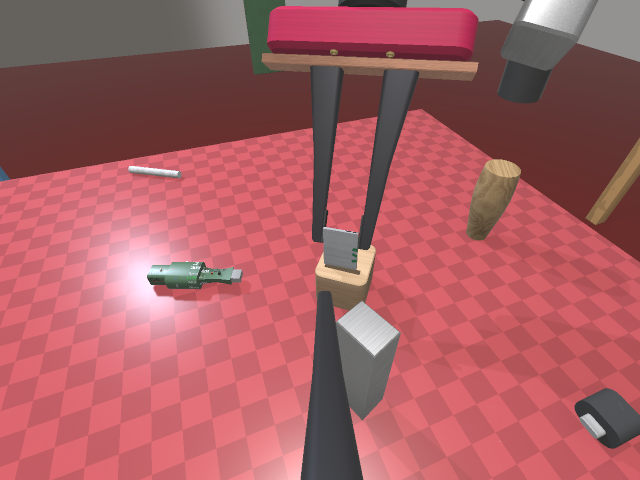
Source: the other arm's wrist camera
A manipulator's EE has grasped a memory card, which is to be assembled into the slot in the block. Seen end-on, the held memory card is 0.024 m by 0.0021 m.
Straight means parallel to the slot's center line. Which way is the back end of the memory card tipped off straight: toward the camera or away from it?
The back end is tipped away from the camera.

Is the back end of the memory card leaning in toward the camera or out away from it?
away

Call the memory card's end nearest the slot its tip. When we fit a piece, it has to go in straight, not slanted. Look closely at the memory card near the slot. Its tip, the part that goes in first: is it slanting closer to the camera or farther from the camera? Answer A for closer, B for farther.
A

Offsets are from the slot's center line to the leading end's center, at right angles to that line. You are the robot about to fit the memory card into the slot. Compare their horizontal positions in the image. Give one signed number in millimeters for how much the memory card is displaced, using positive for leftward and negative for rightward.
+1.7 mm

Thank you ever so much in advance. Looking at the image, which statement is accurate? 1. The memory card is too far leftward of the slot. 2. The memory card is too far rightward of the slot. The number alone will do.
1

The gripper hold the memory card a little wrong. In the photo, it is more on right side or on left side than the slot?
Left side
